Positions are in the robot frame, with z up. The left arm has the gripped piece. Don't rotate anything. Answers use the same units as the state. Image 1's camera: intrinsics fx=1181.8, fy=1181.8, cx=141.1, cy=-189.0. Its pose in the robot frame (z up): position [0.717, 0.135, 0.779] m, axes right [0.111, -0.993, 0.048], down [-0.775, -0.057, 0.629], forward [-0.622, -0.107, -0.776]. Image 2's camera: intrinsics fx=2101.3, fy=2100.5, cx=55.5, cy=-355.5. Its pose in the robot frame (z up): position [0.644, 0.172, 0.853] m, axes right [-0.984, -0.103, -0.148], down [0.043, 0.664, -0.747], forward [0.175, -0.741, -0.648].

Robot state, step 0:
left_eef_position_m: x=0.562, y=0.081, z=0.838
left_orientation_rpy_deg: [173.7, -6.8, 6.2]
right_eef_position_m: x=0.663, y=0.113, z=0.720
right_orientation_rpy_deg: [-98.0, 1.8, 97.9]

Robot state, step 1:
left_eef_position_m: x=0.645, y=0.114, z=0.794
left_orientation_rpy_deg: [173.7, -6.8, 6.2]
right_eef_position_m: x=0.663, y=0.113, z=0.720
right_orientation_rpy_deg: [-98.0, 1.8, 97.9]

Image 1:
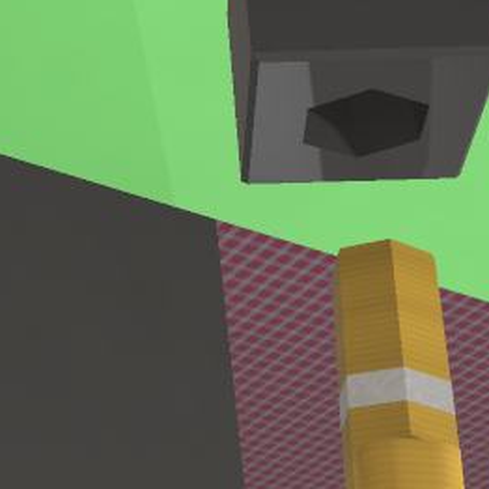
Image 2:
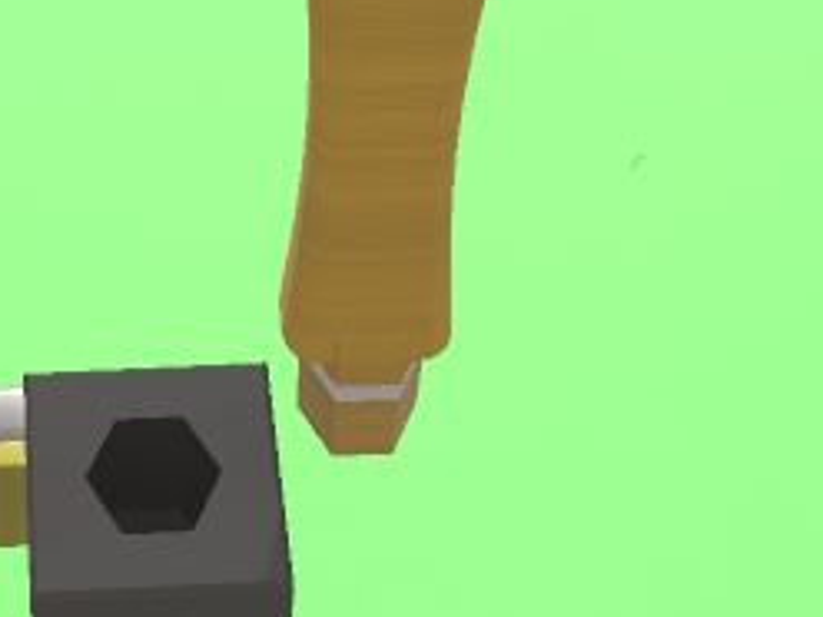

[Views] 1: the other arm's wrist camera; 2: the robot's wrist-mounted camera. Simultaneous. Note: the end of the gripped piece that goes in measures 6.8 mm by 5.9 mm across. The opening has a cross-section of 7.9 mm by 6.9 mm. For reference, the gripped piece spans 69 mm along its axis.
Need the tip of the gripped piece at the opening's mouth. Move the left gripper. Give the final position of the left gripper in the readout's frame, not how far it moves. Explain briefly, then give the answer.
Now at x=0.645, y=0.114, z=0.794
Move by x=0.012, y=0.003, z=-0.002
x: 0.645 + 0.012 = 0.657
y: 0.114 + 0.003 = 0.117
z: 0.794 - 0.002 = 0.792
Answer: x=0.657, y=0.117, z=0.792
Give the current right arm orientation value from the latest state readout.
[-98.0, 1.8, 97.9]
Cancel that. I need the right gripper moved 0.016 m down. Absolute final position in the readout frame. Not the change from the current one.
x=0.663, y=0.113, z=0.704
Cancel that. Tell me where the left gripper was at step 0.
x=0.562, y=0.081, z=0.838
